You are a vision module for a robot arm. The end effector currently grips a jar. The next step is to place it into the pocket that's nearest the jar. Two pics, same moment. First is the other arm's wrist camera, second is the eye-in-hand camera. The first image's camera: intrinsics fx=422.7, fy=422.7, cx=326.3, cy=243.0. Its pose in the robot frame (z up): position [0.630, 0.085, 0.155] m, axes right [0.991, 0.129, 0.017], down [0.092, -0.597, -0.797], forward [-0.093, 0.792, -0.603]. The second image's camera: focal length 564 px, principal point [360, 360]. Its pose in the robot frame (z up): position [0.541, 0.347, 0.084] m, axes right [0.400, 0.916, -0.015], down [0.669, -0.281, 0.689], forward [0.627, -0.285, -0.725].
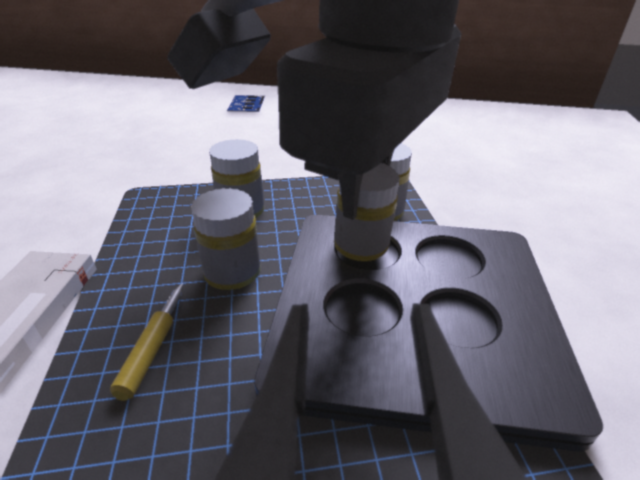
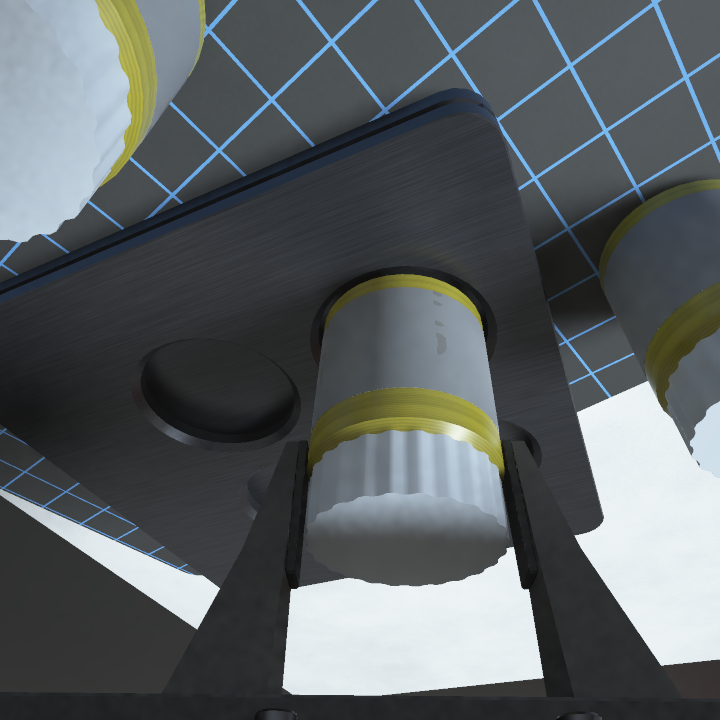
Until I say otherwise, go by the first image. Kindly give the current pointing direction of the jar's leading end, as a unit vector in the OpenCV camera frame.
[-0.05, 0.76, 0.64]

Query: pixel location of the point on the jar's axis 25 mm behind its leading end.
[364, 215]

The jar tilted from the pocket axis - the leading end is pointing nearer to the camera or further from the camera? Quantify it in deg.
2.7 deg further

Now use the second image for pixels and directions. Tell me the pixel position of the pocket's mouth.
[402, 344]

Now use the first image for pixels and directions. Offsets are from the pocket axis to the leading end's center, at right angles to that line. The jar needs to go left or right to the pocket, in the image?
Right

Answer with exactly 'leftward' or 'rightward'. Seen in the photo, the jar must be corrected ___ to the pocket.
rightward

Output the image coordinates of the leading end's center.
[361, 244]

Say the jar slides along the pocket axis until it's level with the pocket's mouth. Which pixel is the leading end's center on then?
[360, 245]

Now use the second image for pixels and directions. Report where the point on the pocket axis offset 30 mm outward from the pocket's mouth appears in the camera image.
[408, 437]

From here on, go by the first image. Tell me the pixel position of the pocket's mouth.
[367, 247]

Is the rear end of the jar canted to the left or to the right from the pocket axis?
Right

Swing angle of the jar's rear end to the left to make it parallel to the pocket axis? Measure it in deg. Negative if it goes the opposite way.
2.0

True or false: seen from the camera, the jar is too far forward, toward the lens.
False

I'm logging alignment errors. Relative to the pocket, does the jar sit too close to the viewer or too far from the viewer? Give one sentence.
It sits too far from the viewer.

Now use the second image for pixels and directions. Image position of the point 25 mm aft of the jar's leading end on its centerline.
[403, 411]

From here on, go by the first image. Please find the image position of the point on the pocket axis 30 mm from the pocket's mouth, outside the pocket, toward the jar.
[371, 211]

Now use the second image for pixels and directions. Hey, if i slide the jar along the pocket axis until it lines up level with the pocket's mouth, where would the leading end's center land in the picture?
[402, 328]

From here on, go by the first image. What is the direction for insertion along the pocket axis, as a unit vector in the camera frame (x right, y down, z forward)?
[-0.02, 0.80, 0.60]

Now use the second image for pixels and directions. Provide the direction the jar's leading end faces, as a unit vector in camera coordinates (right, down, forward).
[0.04, -0.72, 0.69]

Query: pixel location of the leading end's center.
[402, 331]

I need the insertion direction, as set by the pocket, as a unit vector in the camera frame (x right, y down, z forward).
[0.01, -0.69, 0.72]
